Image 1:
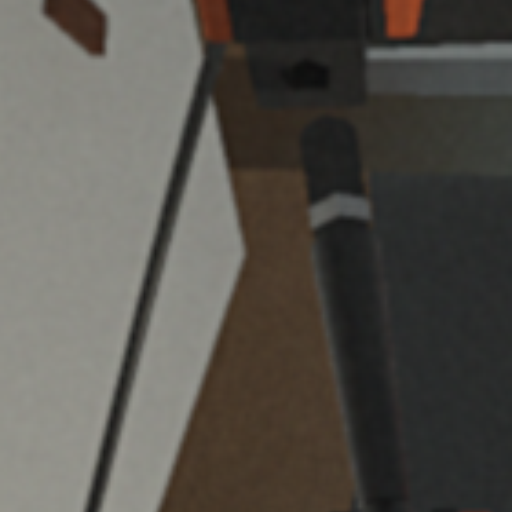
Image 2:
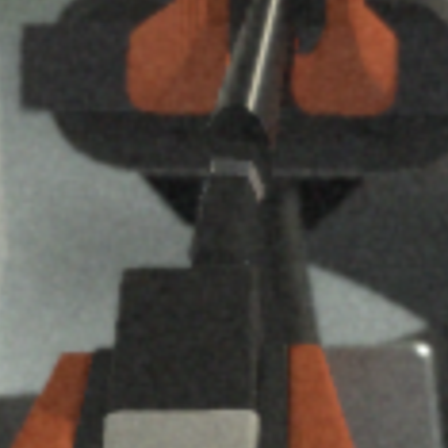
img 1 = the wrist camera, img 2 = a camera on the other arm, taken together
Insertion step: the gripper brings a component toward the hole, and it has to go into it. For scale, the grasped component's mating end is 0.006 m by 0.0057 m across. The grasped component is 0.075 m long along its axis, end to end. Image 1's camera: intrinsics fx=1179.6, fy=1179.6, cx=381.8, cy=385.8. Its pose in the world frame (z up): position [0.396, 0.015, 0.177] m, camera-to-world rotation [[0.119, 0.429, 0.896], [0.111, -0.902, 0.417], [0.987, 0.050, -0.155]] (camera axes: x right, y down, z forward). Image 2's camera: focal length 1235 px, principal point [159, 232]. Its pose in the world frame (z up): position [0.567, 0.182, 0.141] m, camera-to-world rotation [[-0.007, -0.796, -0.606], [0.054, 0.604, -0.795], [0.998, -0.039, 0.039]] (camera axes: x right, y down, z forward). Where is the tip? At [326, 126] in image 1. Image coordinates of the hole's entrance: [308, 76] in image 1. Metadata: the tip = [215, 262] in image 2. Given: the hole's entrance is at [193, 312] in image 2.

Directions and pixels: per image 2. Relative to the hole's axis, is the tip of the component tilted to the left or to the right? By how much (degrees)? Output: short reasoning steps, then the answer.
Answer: Tip at [215, 262]
30 mm back along its center line: [257, 69]
If it were straight, that would be at [220, 68]
The difference has a component of 36.9 px to the right
At about 8.96 px/mm, that's 36.9 / 8.96 = 4.1 mm
Its tail end leans asin(4.1 / 30) = 8° that way, so its tip points to the left
Final answer: Left, 8 degrees
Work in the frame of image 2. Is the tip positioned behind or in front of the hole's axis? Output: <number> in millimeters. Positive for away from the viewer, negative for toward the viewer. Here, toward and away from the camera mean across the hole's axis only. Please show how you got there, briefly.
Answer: Tip at [215, 262], hole at [193, 312]
Gap along the axis ≈ 5.7 mm
Pushed straight in, it lands at [213, 307]
Its miss has a component of 5.7 px toward the viewer
Scale that way ≈ 7.23 px/mm
Offset = 5.7 / 7.23 = 0.8 mm
Final answer: -0.8
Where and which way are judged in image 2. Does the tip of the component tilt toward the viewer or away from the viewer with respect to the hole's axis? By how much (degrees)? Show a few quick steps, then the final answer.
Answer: Tip at [215, 262]
30 mm back along its center line: [257, 69]
If it were straight, that would be at [220, 68]
The difference has a component of 2.0 px toward the viewer
At about 7.18 px/mm, that's 2.0 / 7.18 = 0.3 mm
Its tail end leans asin(0.3 / 30) = 1° that way, so its tip points away from the viewer
Final answer: Away, 1 degree
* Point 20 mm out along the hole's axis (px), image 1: [306, 249]
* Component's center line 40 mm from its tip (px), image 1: [383, 495]
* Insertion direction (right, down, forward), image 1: [-0.01, -0.95, 0.31]
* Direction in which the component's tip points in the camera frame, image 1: [-0.15, -0.94, 0.31]
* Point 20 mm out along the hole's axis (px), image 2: [200, 167]
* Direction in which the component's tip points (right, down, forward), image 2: [-0.19, 0.70, -0.69]
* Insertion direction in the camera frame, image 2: [-0.05, 0.71, -0.71]
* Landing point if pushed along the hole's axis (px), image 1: [326, 78]
